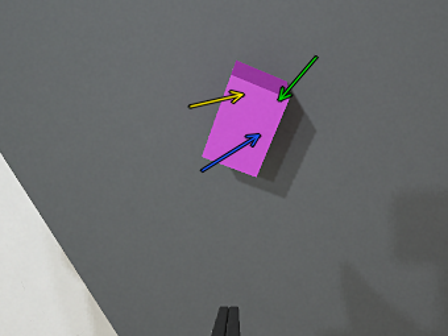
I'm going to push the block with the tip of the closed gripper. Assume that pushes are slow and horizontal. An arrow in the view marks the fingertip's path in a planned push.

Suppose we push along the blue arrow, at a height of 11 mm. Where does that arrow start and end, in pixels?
From (202, 170) to (258, 135)

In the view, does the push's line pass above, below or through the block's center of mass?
Below it

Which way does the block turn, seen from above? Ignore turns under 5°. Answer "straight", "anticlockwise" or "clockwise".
anticlockwise
